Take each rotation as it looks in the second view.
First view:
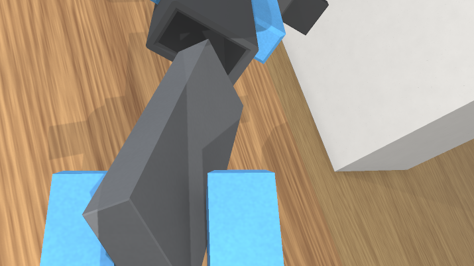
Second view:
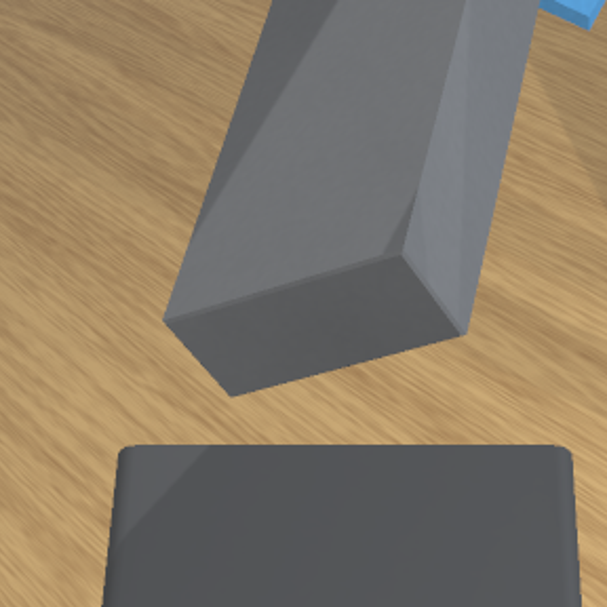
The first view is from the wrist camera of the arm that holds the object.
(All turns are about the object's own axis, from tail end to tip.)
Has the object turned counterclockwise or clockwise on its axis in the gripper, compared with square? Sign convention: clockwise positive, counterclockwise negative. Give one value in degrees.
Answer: 28
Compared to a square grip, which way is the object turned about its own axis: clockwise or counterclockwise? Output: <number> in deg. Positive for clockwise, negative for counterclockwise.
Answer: 28
